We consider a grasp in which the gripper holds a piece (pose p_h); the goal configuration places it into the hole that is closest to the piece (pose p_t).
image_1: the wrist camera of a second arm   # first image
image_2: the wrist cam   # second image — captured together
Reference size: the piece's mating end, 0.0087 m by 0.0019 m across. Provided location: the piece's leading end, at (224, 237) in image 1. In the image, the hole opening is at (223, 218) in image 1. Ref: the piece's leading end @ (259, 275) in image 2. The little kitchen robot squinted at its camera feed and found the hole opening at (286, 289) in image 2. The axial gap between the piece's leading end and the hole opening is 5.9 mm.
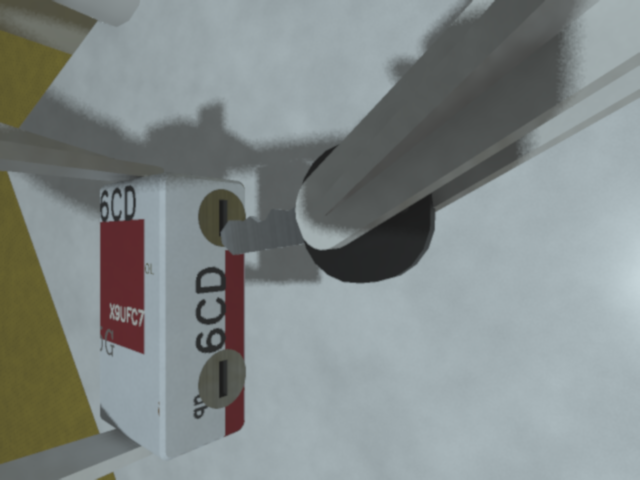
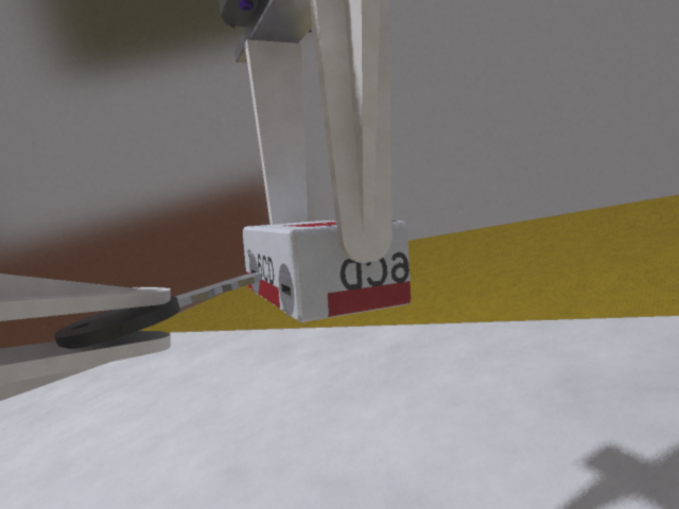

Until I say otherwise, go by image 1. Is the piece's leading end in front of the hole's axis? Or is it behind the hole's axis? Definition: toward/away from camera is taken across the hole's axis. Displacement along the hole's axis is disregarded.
in front
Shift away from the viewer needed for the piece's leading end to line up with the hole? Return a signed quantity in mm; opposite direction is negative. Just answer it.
+4
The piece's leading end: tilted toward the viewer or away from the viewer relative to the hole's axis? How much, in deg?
10° toward
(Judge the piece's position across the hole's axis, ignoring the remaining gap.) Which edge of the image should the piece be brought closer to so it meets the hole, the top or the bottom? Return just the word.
top
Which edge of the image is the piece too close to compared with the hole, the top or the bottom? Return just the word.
bottom
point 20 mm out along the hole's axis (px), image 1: (277, 215)
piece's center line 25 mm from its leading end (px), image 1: (311, 221)
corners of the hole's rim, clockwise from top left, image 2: (281, 283), (290, 287), (291, 296), (282, 291)
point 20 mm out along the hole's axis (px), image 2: (212, 299)
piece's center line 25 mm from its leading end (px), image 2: (169, 304)
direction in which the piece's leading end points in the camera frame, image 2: [0.83, -0.27, 0.48]
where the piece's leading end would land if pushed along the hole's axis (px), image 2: (280, 273)
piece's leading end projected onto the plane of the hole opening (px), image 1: (209, 238)
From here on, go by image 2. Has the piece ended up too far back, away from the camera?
Yes
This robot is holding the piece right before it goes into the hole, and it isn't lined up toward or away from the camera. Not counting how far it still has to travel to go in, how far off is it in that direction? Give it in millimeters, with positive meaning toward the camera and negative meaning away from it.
-4 mm
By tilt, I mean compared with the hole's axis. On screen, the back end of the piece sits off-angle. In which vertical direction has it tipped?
Down
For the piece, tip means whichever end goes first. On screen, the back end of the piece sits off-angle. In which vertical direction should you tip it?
Up
